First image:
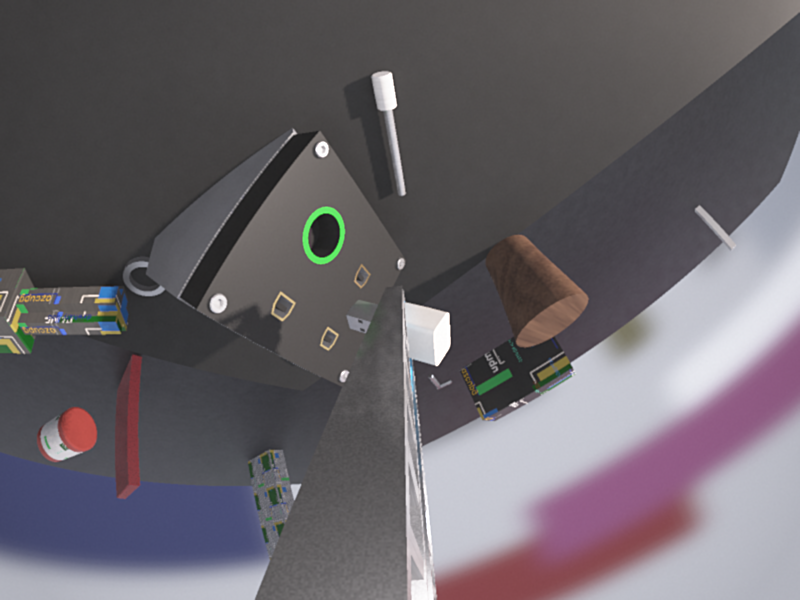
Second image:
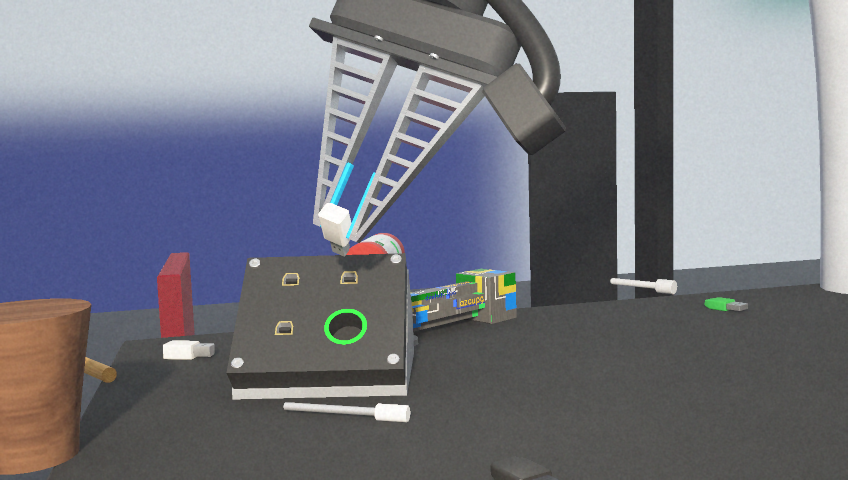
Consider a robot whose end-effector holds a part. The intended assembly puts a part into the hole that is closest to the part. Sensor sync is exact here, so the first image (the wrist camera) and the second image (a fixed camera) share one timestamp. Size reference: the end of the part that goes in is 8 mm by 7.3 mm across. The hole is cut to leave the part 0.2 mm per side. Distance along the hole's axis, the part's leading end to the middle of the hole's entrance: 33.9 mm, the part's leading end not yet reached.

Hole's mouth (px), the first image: [282, 307]
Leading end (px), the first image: [354, 315]
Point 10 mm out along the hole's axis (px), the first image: [298, 314]
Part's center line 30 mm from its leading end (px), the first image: [435, 337]
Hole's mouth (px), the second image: [349, 277]
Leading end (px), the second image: [342, 249]
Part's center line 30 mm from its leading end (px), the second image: [334, 215]
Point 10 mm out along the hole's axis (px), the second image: [347, 267]
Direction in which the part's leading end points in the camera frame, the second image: [0.06, 0.60, 0.79]
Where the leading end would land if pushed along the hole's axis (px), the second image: [349, 286]
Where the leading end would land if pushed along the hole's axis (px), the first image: [290, 292]
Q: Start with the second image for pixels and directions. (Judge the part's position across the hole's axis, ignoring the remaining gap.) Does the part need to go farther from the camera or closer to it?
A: Farther from the camera, by 6.7 mm.
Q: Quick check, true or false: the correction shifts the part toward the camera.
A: False
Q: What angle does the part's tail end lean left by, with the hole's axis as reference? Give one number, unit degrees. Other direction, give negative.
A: +1
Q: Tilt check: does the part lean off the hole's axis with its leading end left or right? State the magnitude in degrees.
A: Right, 1°
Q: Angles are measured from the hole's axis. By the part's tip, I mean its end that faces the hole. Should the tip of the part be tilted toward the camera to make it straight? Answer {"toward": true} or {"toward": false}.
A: {"toward": true}
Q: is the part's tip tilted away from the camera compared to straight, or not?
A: yes
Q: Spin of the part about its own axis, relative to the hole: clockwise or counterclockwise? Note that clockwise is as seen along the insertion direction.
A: Clockwise
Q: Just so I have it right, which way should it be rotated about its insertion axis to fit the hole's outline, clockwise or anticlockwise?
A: Anticlockwise
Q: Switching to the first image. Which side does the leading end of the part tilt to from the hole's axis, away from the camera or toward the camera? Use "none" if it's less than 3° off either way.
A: none
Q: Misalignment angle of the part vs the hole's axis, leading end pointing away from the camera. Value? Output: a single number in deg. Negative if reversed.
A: -1
